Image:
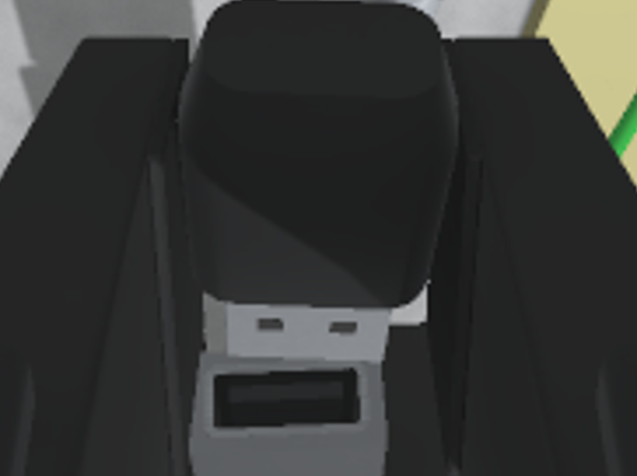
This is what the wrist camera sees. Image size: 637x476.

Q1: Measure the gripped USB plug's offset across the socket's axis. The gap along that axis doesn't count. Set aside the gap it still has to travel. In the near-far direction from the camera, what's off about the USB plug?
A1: It's too far from the camera.
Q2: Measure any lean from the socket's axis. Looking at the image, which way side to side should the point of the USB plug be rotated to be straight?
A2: Right
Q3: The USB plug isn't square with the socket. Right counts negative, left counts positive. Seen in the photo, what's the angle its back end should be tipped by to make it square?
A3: 2°
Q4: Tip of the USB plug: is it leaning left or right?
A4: Left.
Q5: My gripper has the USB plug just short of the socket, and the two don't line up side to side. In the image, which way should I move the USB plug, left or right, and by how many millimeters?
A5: Left, 1.6 mm
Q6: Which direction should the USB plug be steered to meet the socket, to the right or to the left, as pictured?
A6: It should be steered to the left.
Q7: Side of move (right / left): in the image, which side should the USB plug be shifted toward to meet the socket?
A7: Left
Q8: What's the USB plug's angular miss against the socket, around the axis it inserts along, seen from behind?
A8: 4 degrees clockwise
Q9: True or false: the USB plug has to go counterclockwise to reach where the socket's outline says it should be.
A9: True.
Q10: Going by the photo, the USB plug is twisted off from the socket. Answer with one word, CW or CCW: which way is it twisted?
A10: CW
